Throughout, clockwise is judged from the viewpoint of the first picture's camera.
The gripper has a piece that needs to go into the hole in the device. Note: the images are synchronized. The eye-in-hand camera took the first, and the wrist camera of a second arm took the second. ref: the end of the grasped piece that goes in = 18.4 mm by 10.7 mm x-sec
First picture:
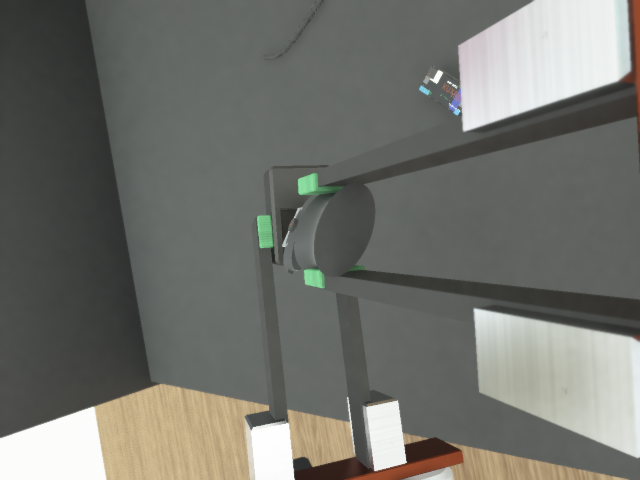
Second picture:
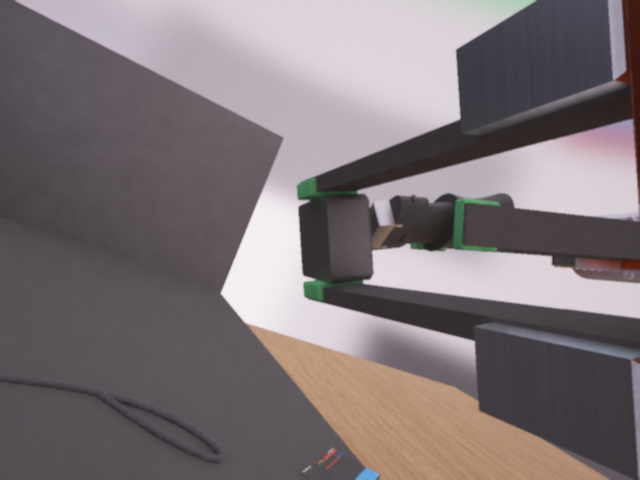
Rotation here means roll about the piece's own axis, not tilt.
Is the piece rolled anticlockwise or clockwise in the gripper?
clockwise
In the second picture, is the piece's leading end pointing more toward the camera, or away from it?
toward
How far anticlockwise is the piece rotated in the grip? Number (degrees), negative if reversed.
-28
